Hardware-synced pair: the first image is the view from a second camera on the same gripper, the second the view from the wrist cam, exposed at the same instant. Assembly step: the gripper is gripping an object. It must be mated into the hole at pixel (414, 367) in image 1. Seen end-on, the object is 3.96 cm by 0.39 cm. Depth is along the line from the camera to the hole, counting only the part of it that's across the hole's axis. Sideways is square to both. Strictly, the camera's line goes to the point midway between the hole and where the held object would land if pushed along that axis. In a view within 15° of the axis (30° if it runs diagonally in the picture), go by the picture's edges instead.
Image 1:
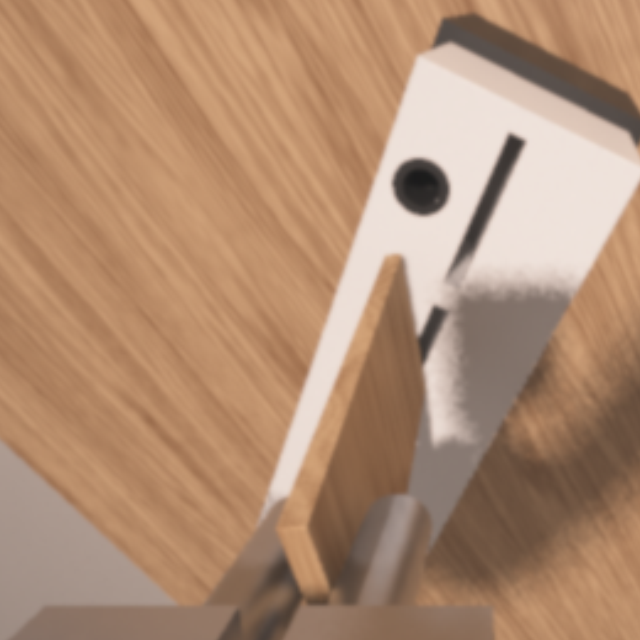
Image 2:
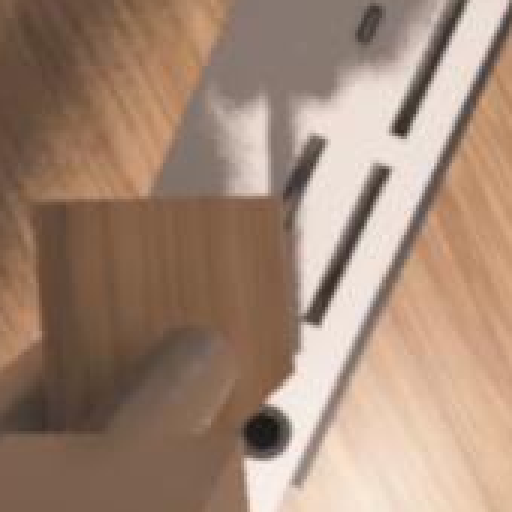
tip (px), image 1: (407, 325)
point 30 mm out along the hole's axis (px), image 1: (387, 435)
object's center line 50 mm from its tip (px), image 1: (371, 460)
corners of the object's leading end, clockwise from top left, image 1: (385, 254), (401, 253), (426, 387), (412, 388)
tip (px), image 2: (281, 284)
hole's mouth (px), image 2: (283, 216)
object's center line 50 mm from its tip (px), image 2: (187, 326)
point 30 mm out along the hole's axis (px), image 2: (251, 229)
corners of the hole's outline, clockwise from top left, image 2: (310, 130), (329, 139), (256, 302), (237, 294)
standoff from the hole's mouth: 4 mm
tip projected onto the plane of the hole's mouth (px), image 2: (284, 281)
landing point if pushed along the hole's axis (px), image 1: (410, 318)
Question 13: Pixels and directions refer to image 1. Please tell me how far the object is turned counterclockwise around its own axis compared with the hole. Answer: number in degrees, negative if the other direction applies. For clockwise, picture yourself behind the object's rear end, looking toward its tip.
29
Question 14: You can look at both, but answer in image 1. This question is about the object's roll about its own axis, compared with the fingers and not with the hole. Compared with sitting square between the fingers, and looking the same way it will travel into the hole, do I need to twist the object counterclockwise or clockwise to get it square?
clockwise
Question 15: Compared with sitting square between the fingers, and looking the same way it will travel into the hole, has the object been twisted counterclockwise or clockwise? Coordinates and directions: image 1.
counterclockwise
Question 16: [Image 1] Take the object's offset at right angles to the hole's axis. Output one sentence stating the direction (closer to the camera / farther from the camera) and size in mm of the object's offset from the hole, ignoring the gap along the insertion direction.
The object is 13 mm closer to the camera.
